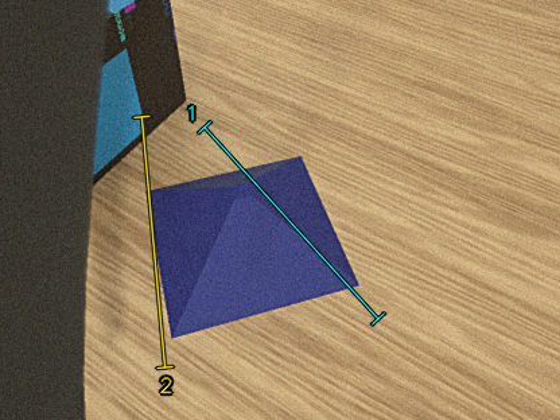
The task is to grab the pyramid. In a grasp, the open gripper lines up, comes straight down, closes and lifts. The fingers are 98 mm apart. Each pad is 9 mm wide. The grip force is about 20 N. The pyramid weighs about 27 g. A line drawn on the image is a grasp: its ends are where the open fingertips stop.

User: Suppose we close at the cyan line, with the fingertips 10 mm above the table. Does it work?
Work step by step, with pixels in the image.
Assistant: Open fingertips: (204, 127) and (378, 318)
Way in: clear.
The fingers overlap it by 11 mm from their tips.
They meet a corner or a slope.
That's too steep for friction to hold.
Answer: No.
